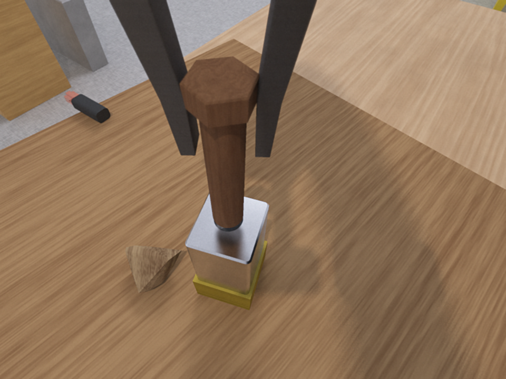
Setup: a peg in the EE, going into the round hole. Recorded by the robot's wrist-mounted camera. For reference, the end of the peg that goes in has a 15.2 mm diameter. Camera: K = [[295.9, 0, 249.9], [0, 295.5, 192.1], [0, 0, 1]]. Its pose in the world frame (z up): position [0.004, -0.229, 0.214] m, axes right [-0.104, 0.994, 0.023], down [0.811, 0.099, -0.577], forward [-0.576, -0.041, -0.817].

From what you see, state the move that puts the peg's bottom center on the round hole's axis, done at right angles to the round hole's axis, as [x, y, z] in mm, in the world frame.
[-3.7, -0.7, 0.0]

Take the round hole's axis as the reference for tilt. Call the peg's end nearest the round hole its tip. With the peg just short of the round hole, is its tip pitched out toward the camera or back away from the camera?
Back away from the camera

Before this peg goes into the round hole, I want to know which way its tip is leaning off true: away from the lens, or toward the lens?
Away from the lens

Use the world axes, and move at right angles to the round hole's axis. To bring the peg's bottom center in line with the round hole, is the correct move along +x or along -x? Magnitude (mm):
4 mm -x

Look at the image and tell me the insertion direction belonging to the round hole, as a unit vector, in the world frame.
[0.00, 0.00, -1.00]

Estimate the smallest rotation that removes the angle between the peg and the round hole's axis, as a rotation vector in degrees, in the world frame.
[1, -2, 0]

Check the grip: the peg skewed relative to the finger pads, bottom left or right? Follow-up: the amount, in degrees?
2° left

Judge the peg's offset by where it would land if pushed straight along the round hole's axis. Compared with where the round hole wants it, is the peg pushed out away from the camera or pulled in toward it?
Pulled in

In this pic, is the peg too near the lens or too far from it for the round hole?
Too near
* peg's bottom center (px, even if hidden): (228, 215)
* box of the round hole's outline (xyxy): [213, 206, 243, 231]
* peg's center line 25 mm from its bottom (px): (226, 186)
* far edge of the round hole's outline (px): (227, 206)
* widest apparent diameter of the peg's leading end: 26 px
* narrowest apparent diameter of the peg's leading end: 22 px
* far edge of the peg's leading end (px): (227, 204)
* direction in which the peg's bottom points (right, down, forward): [-0.04, 0.55, 0.83]
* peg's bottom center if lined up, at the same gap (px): (227, 208)
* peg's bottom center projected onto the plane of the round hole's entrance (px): (228, 224)
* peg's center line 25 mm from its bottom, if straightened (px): (225, 185)
